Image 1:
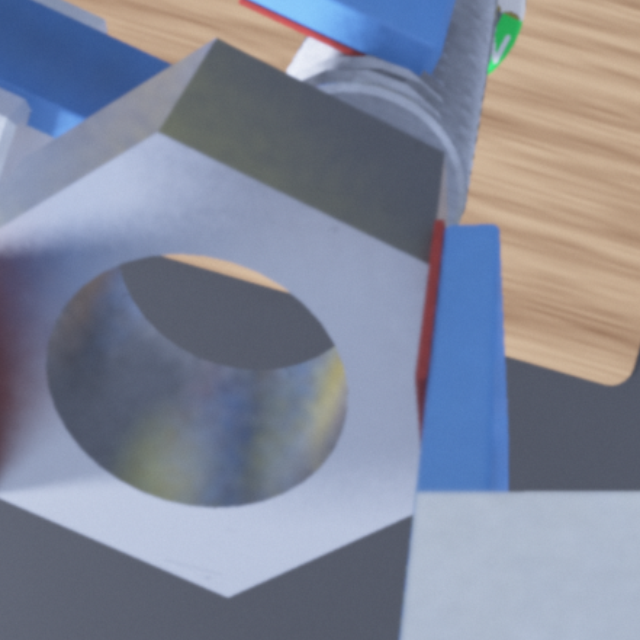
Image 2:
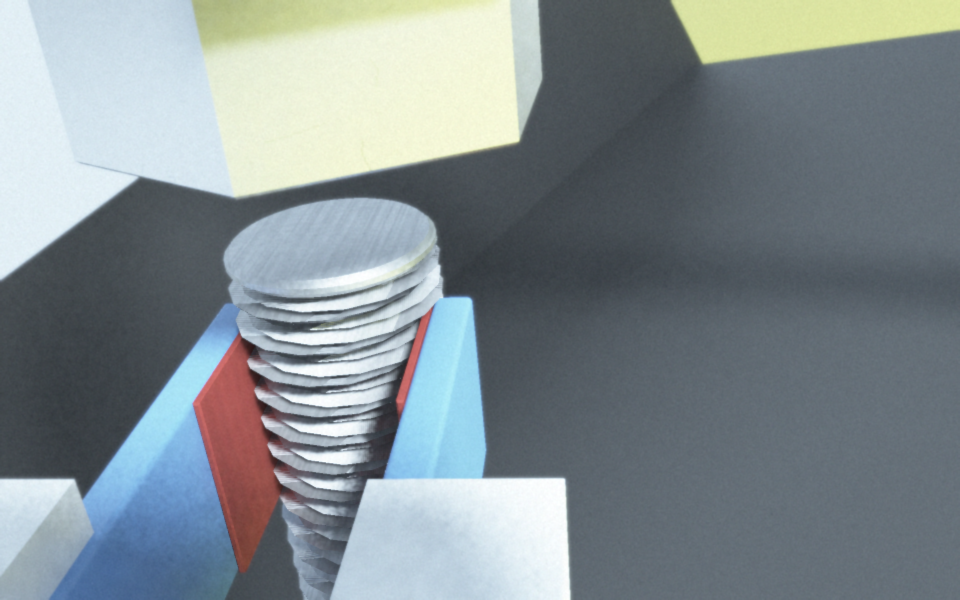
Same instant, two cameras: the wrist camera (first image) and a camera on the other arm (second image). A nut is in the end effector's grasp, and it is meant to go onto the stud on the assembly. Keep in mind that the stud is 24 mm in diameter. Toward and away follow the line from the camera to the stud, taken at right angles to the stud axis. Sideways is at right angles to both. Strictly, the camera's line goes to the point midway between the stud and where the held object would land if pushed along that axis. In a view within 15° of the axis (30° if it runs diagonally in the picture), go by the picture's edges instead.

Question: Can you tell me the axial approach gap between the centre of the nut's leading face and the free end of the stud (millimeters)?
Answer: 14.8 mm
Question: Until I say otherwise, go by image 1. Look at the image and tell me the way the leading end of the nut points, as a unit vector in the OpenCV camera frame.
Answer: [0.08, -0.46, 0.88]
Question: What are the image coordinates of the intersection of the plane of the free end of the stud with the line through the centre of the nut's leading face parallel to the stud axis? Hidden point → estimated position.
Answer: (277, 192)
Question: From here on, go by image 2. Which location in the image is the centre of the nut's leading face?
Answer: (327, 119)
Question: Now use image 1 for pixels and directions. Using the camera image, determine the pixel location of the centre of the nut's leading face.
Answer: (245, 261)
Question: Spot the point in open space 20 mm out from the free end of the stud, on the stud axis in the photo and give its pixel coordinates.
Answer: (319, 288)
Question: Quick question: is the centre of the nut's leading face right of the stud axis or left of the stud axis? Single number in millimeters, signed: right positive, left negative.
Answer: -7.2
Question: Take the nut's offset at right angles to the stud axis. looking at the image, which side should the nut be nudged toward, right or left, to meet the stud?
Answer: right
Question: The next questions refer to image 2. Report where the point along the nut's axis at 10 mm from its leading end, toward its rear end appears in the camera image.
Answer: (309, 8)
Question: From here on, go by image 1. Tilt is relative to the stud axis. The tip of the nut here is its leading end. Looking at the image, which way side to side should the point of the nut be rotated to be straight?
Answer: Right
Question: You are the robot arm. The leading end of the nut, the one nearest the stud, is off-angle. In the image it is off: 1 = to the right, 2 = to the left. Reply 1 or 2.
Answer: 2
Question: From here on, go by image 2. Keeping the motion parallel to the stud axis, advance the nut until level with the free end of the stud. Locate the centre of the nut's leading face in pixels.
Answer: (350, 262)
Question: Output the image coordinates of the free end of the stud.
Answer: (329, 235)
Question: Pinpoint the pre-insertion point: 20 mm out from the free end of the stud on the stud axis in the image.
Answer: (297, 49)
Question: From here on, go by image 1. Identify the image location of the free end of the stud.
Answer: (353, 190)
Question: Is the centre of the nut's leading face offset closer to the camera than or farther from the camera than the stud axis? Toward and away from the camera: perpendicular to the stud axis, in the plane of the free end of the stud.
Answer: Farther
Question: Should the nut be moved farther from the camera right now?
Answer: No
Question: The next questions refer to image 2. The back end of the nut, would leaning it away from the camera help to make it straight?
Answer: No
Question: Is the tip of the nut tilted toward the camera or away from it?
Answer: toward
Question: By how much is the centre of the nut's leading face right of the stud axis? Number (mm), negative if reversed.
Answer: 1.7
